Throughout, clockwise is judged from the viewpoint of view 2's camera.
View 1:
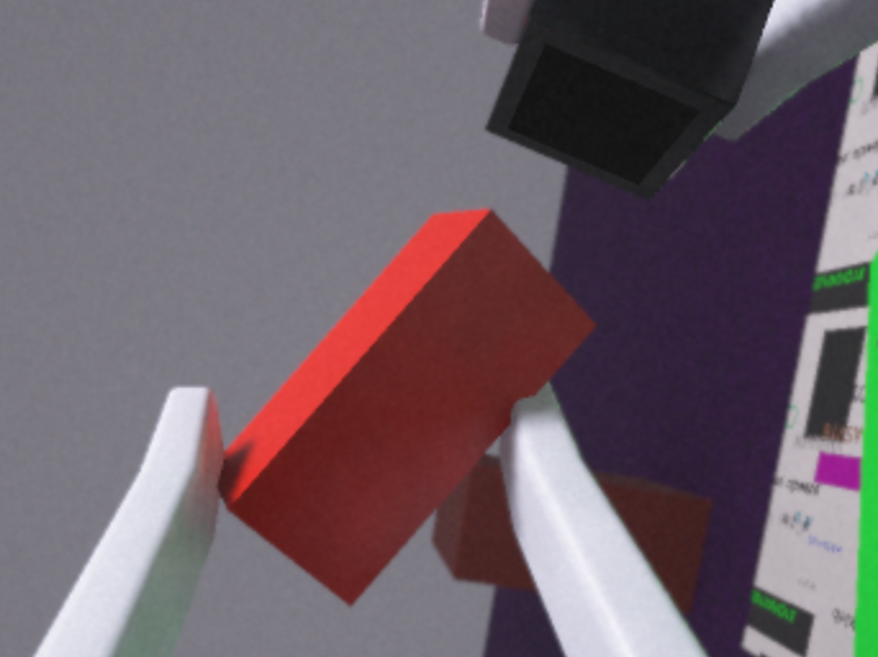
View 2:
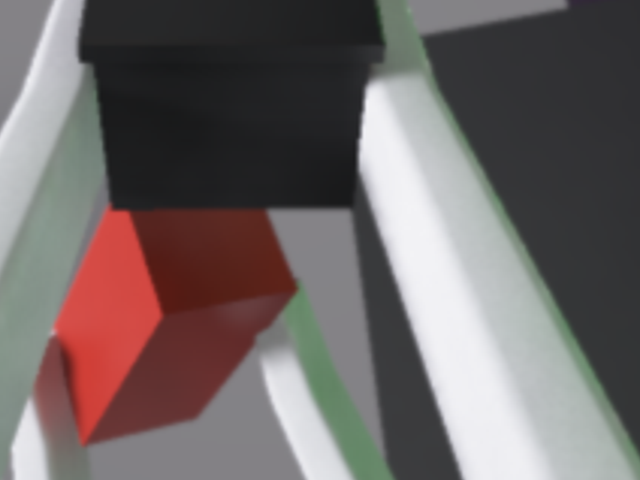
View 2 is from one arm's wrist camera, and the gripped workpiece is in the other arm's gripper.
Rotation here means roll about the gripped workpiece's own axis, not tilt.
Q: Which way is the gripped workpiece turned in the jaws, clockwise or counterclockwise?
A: Counterclockwise
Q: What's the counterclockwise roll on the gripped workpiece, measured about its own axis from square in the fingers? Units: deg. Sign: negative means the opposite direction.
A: 21
